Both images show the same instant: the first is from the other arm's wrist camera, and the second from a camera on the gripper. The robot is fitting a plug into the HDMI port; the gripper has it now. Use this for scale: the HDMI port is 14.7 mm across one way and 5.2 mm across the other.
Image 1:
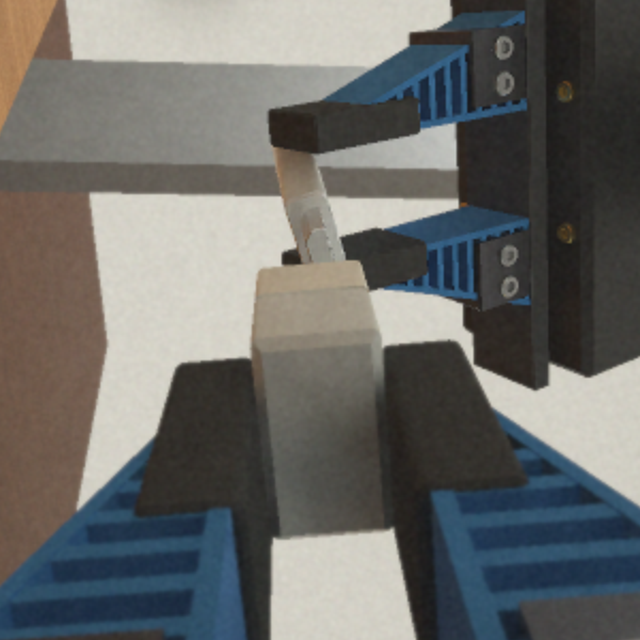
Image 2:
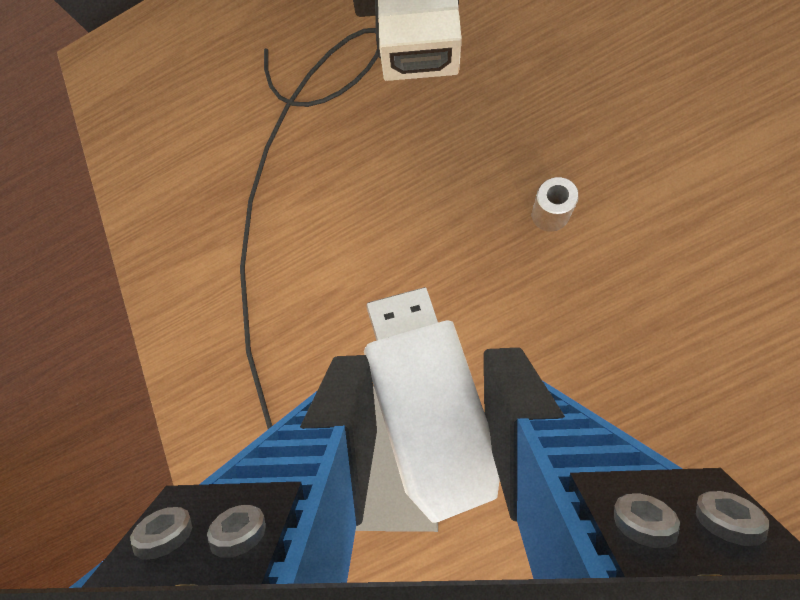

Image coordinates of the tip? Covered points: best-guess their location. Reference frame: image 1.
(322, 259)
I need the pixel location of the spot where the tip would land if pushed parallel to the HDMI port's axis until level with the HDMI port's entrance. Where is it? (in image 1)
(344, 416)
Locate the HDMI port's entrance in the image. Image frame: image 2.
(420, 61)
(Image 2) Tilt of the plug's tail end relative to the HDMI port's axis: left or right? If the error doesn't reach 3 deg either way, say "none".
right
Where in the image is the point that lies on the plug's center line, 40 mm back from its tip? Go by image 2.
(452, 475)
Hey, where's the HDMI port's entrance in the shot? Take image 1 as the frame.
(316, 348)
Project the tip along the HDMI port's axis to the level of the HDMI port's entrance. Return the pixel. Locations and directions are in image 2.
(386, 56)
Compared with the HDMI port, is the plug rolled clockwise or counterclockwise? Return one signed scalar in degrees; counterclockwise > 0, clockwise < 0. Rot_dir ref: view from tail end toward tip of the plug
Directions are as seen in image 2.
-12
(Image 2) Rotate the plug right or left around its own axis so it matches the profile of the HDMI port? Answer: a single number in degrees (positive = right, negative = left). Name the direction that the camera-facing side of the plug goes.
-12
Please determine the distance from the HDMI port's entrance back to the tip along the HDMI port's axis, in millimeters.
68.7 mm
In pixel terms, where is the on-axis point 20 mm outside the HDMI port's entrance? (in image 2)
(424, 122)
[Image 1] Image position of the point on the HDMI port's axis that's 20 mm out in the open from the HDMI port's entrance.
(311, 295)
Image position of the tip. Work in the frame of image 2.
(395, 297)
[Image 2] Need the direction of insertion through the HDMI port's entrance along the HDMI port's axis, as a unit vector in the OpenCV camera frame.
[-0.04, -0.96, 0.27]
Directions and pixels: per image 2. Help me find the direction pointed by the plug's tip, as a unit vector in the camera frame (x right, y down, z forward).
[-0.30, -0.93, 0.21]
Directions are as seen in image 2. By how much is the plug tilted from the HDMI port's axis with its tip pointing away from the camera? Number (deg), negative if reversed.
-4
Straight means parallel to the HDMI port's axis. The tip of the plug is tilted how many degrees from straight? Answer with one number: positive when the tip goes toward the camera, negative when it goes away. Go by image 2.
+4°
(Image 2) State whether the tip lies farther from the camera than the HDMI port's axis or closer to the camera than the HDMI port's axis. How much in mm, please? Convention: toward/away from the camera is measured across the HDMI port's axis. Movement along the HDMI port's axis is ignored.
closer, 2.6 mm
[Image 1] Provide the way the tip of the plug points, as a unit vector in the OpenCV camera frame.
[0.09, 0.51, -0.86]
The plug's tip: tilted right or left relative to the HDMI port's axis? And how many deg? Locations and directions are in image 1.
right, 4 deg
